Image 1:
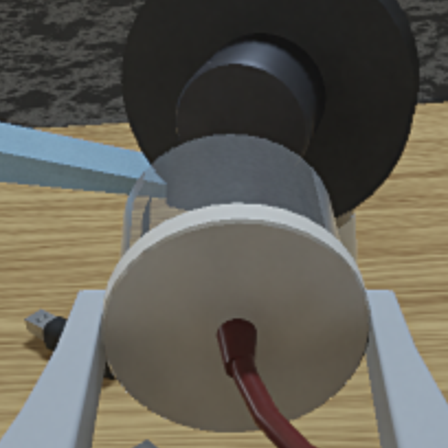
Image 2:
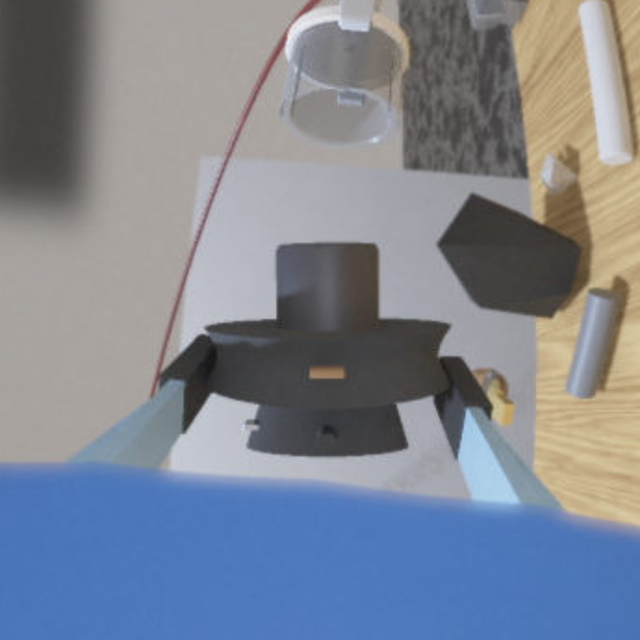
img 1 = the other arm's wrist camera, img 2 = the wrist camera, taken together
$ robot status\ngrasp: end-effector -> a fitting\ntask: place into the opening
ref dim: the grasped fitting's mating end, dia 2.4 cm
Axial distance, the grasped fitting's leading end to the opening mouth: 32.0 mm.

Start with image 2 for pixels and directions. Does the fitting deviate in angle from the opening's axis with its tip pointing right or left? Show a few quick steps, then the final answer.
Tip at [327, 245]
30 mm back along its center line: [327, 373]
If it were straight, that would be at [310, 373]
The difference has a component of 18.2 px right
At about 4.44 px/mm, that's 18.2 / 4.44 = 4.1 mm
Its back end leans asin(4.1 / 30) = 8° that way, so its tip points left
Final answer: Left

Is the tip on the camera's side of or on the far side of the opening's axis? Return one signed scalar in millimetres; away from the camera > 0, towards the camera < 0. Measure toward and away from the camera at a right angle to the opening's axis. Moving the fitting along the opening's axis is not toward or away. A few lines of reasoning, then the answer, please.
Image 2: tip at [327, 245], opening at [339, 120]
Image 1: tip at [240, 127], opening at [228, 227]
Let g be the gap along the axis, d the offset away from image 2's camera, and s the offset to the right in image 2
s ≈ 0.7 mm
In image 2 it looks 29.0 mm out along the axis: 0.85 g + 0.53 d = 29.0
In image 1 it looks 3.4 mm across the axis (right is positive): 1.0 d - 0.03 s = 3.4
Solving: g = 32.0 mm, d = 3.4 mm
Final answer: 3.4

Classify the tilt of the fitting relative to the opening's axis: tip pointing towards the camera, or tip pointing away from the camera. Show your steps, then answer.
If it were straight, the fitting would be seen about 70° from end-on
It's seen about 87° from end-on
Its back end leans 87 - 70 = 17° away from the camera, so its tip points towards the camera
Final answer: Towards
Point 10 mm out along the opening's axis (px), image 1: [225, 191]
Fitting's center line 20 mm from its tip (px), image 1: [264, 93]
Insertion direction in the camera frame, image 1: [0.05, 0.48, -0.88]
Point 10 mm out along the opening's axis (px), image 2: [335, 154]
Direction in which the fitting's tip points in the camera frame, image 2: [0.00, -0.99, 0.14]
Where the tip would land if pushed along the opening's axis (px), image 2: [341, 127]
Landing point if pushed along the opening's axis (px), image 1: [252, 229]

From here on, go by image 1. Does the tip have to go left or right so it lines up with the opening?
Left

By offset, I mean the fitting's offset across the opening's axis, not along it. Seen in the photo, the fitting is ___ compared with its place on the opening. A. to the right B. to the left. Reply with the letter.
A

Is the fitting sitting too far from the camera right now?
Yes

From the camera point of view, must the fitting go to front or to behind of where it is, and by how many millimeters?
To front, 0.8 mm
